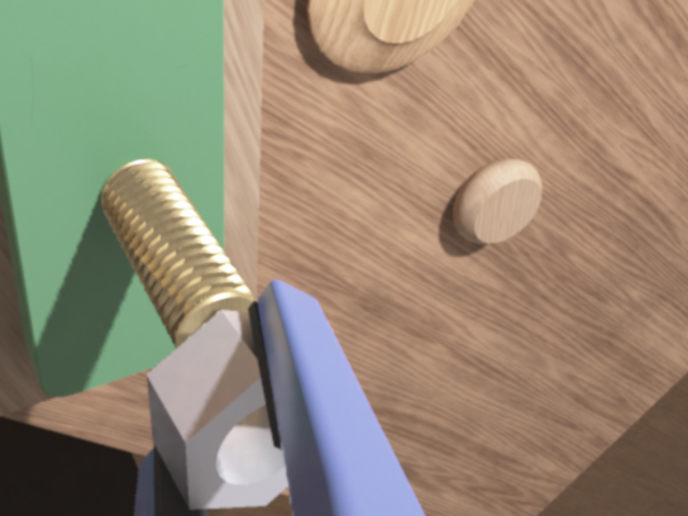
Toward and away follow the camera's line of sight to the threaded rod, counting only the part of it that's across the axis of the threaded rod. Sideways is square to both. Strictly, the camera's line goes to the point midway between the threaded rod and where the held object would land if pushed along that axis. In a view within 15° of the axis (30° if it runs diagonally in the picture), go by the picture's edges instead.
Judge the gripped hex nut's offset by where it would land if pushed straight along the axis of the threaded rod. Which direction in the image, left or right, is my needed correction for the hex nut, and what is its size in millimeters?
Right, 4.2 mm
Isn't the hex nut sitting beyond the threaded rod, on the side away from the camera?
Yes
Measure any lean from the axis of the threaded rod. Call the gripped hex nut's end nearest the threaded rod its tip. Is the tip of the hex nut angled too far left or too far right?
Too far left
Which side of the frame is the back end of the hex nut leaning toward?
Right
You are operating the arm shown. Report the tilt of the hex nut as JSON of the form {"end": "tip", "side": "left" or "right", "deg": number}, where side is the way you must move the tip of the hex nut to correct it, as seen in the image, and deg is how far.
{"end": "tip", "side": "right", "deg": 4}
